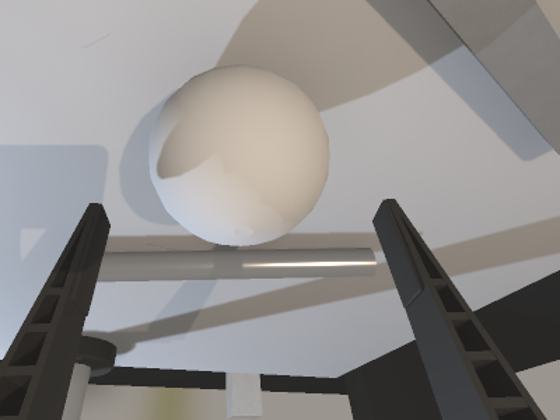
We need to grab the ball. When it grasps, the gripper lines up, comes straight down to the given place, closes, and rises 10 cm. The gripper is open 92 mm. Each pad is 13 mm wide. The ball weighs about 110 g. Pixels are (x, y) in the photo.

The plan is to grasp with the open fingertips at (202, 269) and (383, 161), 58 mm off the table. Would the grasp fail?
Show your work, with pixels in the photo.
Way in: clear.
The fingers overlap it by 9 mm from their tips.
They meet a corner or a slope.
That's too steep for friction to hold.
Answer: Yes
